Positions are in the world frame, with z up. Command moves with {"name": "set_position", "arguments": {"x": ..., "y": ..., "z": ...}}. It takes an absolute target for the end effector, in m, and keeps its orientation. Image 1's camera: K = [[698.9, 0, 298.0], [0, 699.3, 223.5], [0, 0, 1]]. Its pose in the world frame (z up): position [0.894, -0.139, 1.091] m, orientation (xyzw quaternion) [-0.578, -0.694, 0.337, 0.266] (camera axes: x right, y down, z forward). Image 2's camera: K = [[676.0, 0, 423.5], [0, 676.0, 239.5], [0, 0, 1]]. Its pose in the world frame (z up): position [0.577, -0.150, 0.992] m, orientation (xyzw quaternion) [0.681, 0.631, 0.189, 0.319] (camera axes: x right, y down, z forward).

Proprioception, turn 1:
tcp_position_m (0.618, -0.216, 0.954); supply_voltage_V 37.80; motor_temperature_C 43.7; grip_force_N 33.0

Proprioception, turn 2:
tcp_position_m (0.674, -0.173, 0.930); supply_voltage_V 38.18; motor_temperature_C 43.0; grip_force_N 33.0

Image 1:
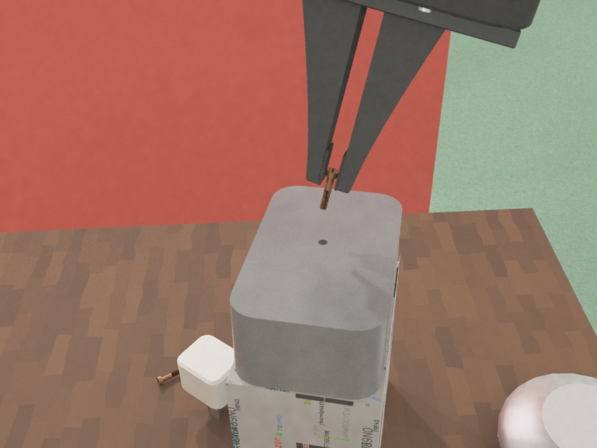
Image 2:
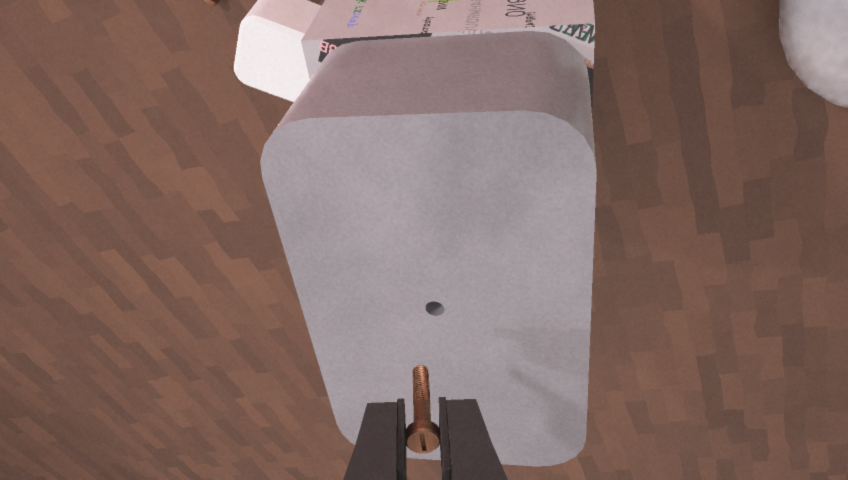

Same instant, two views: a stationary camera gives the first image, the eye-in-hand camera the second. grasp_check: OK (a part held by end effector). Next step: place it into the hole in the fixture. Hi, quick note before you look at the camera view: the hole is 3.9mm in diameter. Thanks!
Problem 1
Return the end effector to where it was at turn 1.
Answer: {"name": "set_position", "arguments": {"x": 0.618, "y": -0.216, "z": 0.954}}
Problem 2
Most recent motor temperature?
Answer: 43.0 C
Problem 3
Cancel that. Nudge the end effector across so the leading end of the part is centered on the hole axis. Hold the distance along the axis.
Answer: {"name": "set_position", "arguments": {"x": 0.674, "y": -0.173, "z": 0.930}}
